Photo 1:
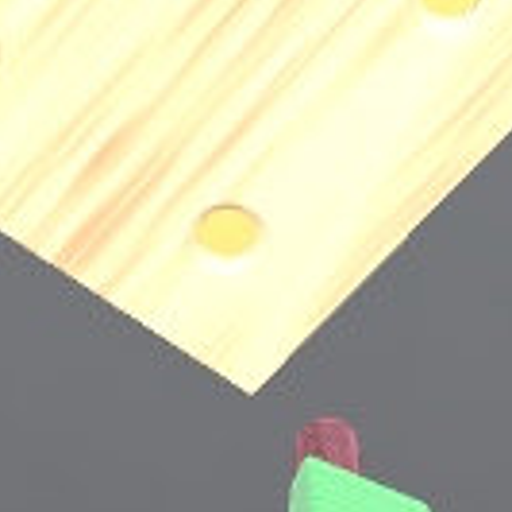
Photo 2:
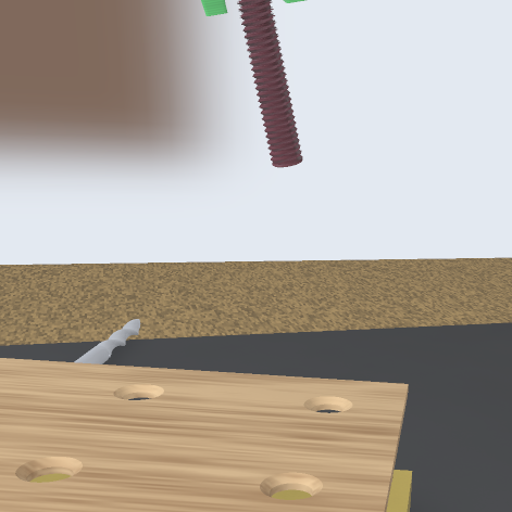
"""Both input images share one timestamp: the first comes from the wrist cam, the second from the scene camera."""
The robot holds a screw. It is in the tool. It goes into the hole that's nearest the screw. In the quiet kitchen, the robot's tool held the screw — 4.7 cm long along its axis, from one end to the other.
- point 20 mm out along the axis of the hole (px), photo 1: [230, 309]
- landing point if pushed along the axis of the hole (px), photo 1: [297, 205]
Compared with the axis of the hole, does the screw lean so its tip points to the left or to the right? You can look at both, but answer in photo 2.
right
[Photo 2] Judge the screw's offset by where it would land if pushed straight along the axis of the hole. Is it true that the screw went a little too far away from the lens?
Yes
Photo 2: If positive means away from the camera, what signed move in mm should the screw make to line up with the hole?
-6.6 mm
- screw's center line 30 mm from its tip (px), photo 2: [260, 29]
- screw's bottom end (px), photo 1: [327, 446]
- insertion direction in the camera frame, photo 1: [-0.08, -0.54, 0.84]
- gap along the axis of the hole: 61.0 mm
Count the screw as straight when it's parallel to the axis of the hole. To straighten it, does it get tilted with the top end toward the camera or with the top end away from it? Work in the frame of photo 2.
Top away
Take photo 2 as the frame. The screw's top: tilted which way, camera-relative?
Toward the camera.
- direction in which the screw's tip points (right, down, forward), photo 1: [-0.01, -0.30, 0.95]
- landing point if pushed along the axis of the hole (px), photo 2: [289, 395]
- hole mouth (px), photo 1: [227, 240]
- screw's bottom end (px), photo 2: [287, 162]
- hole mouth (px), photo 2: [328, 404]
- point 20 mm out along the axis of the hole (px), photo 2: [329, 331]
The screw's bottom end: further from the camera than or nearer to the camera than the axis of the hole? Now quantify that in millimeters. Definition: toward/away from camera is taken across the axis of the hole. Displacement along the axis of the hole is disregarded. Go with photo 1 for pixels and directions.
nearer, 5.1 mm
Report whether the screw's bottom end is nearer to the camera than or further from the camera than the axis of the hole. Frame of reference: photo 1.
nearer
